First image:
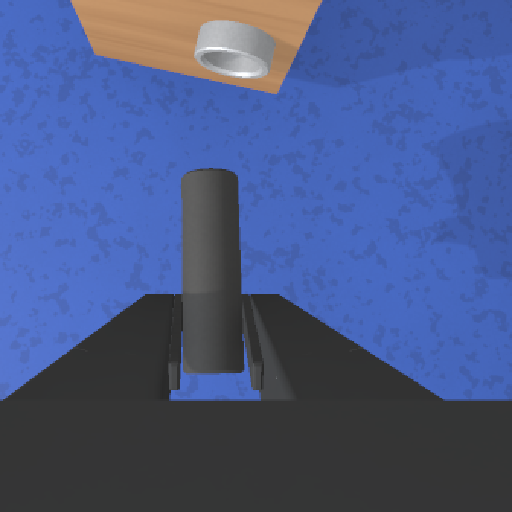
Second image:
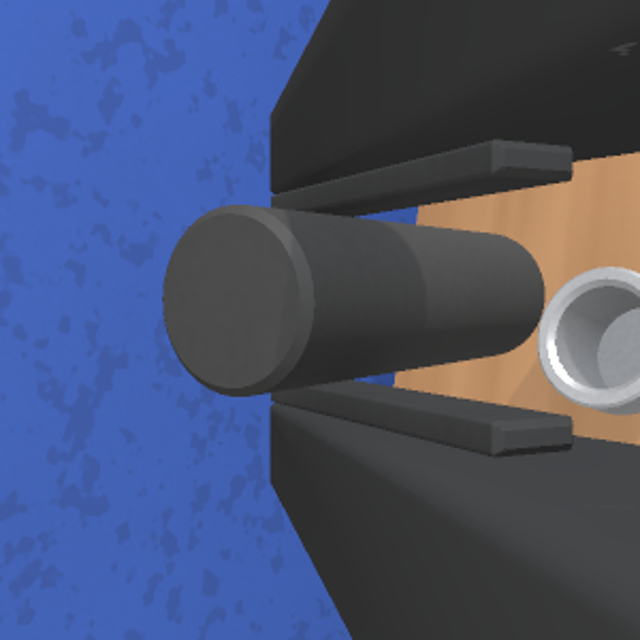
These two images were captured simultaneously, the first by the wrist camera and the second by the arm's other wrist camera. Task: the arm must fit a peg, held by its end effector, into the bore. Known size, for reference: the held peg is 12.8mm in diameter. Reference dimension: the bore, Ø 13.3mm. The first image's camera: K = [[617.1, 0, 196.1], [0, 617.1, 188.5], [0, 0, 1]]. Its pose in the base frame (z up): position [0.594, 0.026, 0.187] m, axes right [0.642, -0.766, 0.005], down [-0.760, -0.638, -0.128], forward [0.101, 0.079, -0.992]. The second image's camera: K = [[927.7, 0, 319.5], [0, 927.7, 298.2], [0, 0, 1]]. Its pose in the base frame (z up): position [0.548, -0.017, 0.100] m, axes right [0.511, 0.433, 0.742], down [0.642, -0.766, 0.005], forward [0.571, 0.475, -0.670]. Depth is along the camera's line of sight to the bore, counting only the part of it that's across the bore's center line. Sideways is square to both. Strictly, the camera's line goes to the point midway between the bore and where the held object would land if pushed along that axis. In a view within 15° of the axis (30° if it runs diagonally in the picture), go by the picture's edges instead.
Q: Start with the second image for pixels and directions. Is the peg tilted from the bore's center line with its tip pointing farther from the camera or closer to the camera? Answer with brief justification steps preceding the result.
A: Tip at [488, 294]
30 mm back along its center line: [334, 298]
If it were straight, that would be at [296, 213]
The difference has a component of 59.2 px closer to the camera
At about 8.93 px/mm, that's 59.2 / 8.93 = 6.6 mm
Its tail end leans asin(6.6 / 30) = 13° that way, so its tip points farther from the camera
So: farther
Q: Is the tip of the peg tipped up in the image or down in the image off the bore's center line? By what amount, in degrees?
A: up, 9°
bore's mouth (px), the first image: [231, 64]
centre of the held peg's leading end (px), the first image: [209, 175]
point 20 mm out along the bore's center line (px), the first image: [212, 147]
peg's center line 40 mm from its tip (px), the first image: [213, 357]
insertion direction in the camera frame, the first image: [0.22, -0.97, 0.13]
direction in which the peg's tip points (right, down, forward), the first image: [-0.01, -0.96, 0.28]
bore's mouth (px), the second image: [600, 336]
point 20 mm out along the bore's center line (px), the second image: [521, 301]
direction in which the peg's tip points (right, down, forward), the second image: [0.55, -0.01, 0.84]
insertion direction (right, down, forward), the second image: [0.65, 0.22, 0.73]
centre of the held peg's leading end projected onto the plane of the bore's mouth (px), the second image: [598, 341]
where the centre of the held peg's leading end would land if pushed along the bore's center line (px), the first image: [234, 65]
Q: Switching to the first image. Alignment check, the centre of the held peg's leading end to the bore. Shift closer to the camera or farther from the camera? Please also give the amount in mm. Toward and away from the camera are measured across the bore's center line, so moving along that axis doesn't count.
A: closer, 0.2 mm
